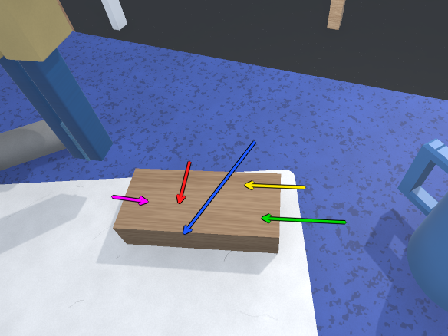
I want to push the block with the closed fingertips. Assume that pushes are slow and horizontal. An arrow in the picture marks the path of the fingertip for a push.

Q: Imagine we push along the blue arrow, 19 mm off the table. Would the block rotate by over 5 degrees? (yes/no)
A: yes
